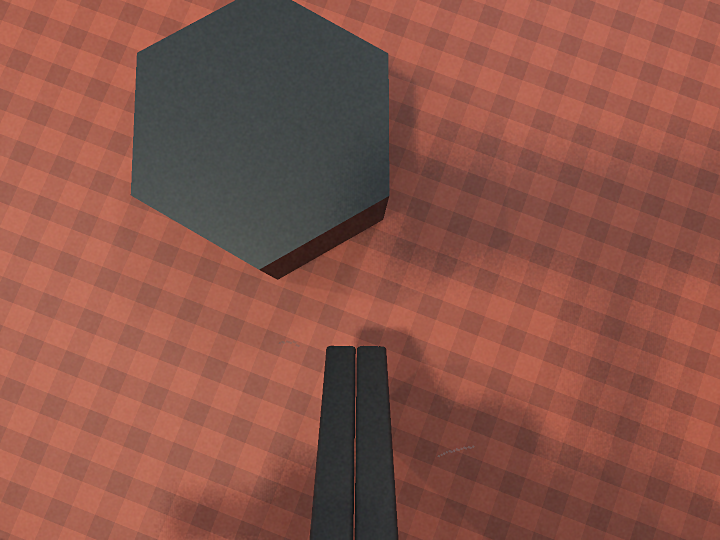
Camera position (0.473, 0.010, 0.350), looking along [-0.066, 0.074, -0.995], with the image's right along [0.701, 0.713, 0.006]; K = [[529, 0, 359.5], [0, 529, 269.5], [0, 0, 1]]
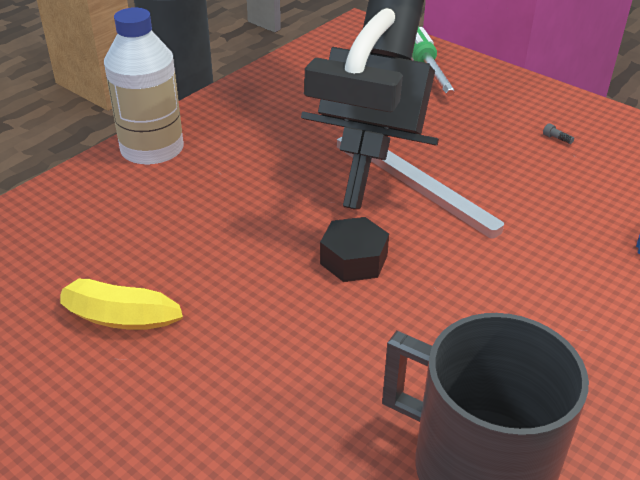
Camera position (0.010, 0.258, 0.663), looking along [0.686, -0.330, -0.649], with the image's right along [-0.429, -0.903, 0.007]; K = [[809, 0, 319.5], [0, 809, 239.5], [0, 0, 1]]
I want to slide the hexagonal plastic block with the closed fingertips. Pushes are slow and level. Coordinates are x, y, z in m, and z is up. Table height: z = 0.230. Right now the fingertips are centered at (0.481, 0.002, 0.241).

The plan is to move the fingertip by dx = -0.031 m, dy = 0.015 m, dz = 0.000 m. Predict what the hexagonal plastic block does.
It slides along with almost no turn.

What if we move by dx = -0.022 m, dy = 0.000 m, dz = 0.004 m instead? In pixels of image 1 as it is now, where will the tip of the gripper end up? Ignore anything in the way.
(279, 304)

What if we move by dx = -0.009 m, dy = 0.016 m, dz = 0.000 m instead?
(380, 296)
